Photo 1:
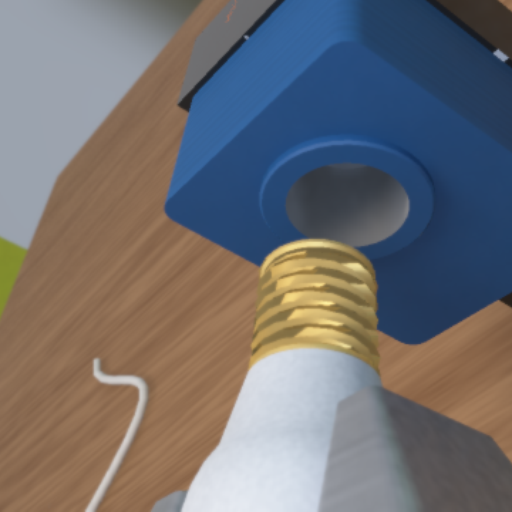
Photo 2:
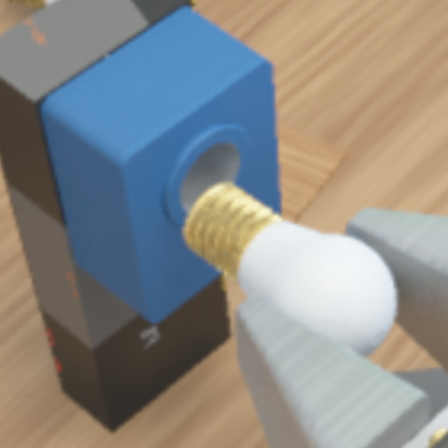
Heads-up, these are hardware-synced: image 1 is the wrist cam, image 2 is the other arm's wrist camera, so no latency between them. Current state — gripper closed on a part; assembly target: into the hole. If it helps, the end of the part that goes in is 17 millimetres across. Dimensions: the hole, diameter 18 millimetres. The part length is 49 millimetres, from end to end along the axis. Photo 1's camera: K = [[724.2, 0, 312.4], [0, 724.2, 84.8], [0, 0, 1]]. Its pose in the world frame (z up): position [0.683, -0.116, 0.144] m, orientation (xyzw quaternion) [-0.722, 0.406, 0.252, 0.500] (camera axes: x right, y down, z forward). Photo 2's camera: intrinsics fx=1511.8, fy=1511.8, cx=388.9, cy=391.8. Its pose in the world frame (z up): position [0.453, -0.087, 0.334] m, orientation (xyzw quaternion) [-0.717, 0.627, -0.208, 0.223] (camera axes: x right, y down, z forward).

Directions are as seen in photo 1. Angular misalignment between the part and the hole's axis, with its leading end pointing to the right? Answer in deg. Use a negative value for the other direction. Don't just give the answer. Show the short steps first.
Leading end at (317, 273)
30 mm back along its center line: (309, 498)
If it were straight, that would be at (309, 498)
The difference has a component of 0.0 px to the right
At about 9.09 px/mm, that's 0.0 / 9.09 = 0.0 mm
Its rear end leans asin(0.0 / 30) = 0° that way
=> 0

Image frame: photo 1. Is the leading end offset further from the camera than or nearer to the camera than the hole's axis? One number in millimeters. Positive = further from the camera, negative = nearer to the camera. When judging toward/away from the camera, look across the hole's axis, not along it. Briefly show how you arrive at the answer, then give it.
Photo 1: leading end at (317, 273), hole at (347, 207)
Photo 2: leading end at (210, 215), hole at (210, 178)
Let g be the gap along the axis, d the offset away from photo 1's camera, and s the offset to the right in photo 1
s ≈ -4.0 mm
In photo 1 it looks 9.4 mm out along the axis: 0.74 g + 0.67 d + 0.02 s = 9.4
In photo 2 it looks 6.5 mm across the axis (down is positive): 0.99 d - 0.15 s = 6.5
Solving: g = 7.4 mm, d = 6.0 mm
=> 6.0

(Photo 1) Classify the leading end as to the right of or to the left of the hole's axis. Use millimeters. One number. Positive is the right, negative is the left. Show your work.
Leading end at (317, 273), hole at (347, 207)
Gap along the axis ≈ 7.4 mm
Pushed straight in, it lands at (319, 233)
Its miss has a component of 27.1 px to the left
Scale that way ≈ 6.77 px/mm
Offset = 27.1 / 6.77 = 4.0 mm
=> -4.0

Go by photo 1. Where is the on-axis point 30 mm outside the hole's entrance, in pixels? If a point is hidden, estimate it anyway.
(347, 407)

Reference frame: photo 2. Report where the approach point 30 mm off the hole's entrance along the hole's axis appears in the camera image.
(309, 249)

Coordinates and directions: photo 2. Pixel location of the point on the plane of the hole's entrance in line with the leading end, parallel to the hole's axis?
(186, 198)
